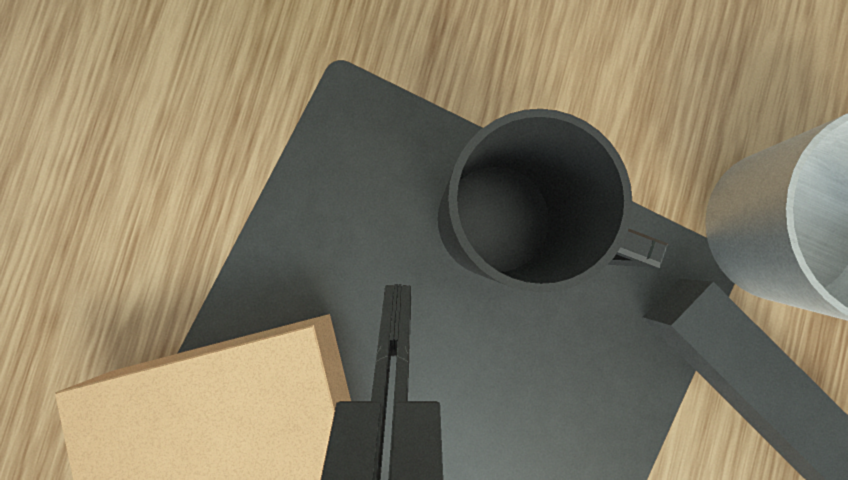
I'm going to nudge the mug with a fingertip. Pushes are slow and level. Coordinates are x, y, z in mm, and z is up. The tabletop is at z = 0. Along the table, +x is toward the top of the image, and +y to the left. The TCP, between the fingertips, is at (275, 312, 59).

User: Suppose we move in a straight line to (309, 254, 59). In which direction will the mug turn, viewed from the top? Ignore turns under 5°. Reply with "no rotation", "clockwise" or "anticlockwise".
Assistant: no rotation
